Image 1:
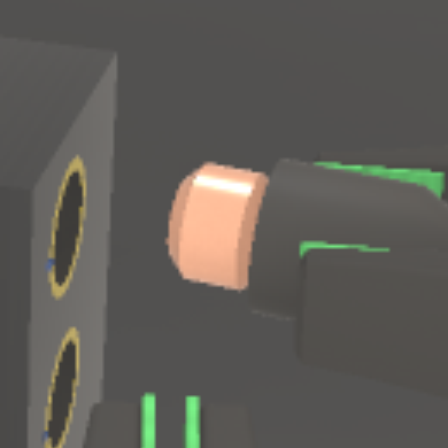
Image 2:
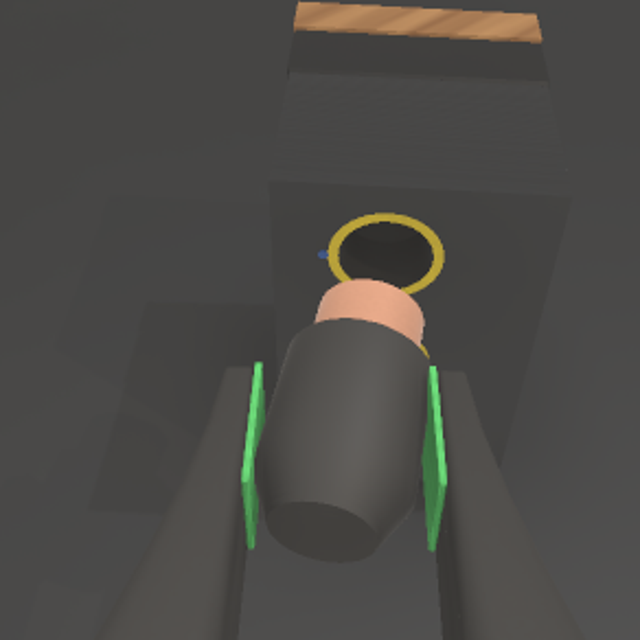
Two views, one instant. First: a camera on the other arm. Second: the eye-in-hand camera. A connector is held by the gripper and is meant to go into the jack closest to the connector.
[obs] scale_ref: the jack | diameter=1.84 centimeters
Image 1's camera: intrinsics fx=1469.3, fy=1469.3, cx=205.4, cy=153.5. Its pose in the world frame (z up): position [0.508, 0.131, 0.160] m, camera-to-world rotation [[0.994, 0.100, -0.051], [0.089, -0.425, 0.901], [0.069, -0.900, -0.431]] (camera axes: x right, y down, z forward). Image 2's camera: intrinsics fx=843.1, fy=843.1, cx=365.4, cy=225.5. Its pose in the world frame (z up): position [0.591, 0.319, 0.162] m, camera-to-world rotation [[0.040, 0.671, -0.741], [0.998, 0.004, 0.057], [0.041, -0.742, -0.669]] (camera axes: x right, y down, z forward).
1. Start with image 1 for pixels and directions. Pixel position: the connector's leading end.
(181, 217)
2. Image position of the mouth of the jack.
(68, 227)
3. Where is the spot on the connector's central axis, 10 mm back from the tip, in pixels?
(244, 230)
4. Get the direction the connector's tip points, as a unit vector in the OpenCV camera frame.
[-0.95, -0.18, 0.24]
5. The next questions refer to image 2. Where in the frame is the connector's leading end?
(373, 306)
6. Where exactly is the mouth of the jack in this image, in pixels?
(385, 257)
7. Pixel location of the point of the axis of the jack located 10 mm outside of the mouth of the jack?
(384, 295)
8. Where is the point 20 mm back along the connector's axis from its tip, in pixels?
(352, 399)
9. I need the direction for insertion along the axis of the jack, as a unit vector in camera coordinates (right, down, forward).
[0.03, -0.67, 0.74]
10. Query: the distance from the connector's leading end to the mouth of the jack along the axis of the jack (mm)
18.1
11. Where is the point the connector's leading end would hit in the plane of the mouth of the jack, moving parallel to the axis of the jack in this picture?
(376, 234)
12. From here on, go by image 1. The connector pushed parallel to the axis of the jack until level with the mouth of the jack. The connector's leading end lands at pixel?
(65, 201)
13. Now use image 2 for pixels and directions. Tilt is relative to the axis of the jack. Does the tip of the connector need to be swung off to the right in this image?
No.
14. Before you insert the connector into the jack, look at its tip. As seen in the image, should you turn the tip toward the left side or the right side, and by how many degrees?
The left side, 7.9 degrees
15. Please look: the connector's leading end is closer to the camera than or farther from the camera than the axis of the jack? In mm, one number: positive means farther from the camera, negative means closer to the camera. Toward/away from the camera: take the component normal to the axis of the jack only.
-5.7
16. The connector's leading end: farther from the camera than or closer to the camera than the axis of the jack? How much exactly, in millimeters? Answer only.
5.7 mm closer
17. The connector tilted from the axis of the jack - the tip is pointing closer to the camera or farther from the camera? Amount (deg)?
0.7 degrees farther
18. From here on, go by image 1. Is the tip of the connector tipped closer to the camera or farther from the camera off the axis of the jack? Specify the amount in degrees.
7.2 degrees farther
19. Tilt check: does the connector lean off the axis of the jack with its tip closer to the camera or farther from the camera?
Farther
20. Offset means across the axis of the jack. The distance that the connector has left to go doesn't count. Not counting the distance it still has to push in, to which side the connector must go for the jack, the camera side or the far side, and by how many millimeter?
To the far side, 4.6 mm.
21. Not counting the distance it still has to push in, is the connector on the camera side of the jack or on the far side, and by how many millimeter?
On the camera side, 4.6 mm.
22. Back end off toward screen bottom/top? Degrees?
Toward screen bottom, 3.4°
